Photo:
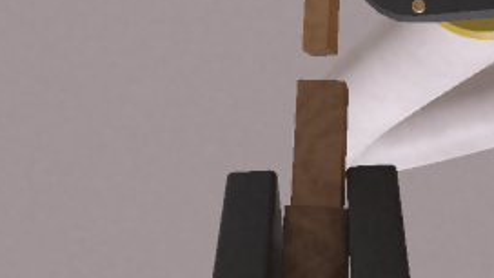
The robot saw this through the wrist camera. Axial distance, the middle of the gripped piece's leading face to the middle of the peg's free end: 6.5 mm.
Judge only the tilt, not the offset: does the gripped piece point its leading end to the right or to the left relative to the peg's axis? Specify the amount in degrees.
0 degrees
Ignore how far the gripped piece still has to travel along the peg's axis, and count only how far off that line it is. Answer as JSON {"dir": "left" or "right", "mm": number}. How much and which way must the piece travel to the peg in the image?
{"dir": "left", "mm": 1}
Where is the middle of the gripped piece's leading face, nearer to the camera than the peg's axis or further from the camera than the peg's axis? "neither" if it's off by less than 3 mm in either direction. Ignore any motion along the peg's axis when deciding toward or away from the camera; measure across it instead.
neither
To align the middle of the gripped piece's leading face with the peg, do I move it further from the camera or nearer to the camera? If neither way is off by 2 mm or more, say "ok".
ok
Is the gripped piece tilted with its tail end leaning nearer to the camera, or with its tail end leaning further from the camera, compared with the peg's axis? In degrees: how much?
2 degrees further
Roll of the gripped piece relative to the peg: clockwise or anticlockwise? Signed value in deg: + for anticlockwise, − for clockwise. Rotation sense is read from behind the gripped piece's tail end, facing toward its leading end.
-19
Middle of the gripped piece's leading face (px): (323, 84)
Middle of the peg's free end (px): (319, 52)
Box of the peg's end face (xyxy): [301, 47, 337, 56]
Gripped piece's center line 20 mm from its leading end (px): (319, 182)
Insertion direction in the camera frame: [0.05, -0.94, 0.33]
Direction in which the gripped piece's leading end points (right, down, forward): [0.04, -0.96, 0.29]
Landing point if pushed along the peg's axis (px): (325, 53)
